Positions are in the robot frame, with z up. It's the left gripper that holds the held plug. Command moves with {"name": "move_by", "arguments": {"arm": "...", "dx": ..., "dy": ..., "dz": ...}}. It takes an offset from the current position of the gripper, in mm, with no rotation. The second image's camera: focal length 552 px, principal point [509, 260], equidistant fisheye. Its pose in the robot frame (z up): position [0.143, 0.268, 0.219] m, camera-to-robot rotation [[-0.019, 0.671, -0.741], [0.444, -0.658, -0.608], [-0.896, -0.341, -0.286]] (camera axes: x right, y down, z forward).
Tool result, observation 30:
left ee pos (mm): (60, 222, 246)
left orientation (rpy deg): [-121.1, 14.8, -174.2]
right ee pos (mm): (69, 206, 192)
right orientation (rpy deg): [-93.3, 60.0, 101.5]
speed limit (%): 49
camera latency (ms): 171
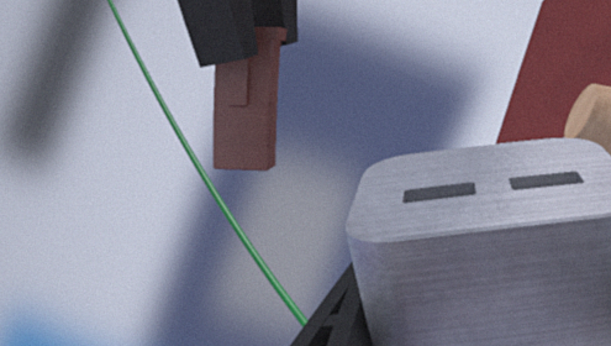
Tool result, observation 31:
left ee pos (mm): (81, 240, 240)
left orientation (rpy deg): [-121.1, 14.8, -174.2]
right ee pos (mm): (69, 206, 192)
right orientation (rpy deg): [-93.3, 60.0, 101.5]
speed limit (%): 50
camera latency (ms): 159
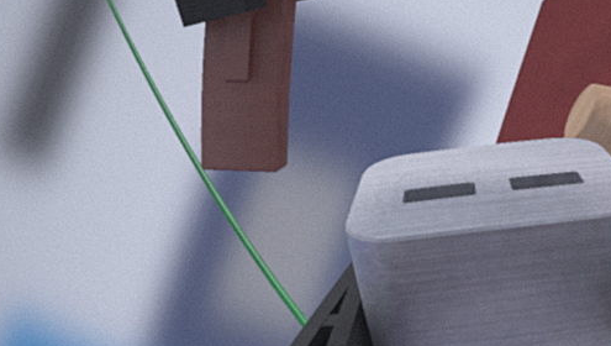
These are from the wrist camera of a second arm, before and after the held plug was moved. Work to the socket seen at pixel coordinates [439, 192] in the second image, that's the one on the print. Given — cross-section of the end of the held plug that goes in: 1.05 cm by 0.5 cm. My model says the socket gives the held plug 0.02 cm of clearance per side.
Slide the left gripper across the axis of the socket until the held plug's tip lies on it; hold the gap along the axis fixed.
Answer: {"name": "move_by", "arguments": {"arm": "left", "dx": -15, "dy": 8, "dz": -20}}

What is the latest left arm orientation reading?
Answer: [-121.1, 14.8, -174.2]

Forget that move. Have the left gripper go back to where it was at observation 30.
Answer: {"name": "move_by", "arguments": {"arm": "left", "dx": -21, "dy": -18, "dz": 6}}

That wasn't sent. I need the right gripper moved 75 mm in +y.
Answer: {"name": "move_by", "arguments": {"arm": "right", "dx": 0, "dy": 75, "dz": 0}}
